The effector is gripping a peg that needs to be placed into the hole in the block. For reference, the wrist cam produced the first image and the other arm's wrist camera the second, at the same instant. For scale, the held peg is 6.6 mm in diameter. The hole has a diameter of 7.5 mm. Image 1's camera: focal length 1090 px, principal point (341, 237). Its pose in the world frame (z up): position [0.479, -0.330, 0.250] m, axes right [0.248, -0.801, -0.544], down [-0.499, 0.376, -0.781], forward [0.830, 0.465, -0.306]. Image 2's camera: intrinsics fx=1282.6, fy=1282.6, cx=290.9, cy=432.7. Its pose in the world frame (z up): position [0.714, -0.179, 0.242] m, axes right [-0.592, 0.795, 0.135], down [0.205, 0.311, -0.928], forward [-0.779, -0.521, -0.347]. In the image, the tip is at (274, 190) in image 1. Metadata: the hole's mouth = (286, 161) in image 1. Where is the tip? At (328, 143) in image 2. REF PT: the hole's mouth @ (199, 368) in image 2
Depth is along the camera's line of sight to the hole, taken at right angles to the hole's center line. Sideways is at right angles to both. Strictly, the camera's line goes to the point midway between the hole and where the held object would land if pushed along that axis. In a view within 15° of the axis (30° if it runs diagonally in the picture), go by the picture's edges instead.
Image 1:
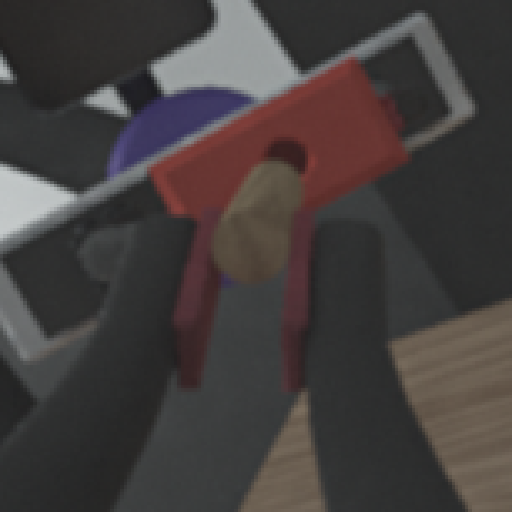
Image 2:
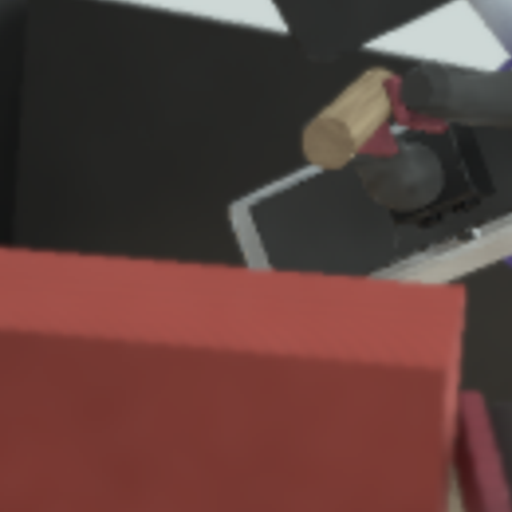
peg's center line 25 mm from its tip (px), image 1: (255, 235)
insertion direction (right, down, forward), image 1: [-0.03, -0.12, 0.99]
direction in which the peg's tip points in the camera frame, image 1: [0.01, -0.20, 0.98]
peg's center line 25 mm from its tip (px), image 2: (371, 99)
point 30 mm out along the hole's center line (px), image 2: (275, 235)
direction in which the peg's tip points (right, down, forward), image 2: [-0.27, 0.44, -0.86]
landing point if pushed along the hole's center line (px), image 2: (199, 367)
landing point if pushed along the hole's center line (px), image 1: (286, 161)
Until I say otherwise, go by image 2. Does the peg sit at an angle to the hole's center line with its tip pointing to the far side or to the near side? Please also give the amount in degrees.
near side, 1°
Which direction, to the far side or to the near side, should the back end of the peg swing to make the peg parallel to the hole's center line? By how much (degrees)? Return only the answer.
near side, 1°
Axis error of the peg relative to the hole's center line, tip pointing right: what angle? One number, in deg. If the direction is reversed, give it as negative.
-5
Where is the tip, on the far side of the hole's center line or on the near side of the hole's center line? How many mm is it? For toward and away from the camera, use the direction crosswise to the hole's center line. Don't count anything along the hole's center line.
0.0 mm
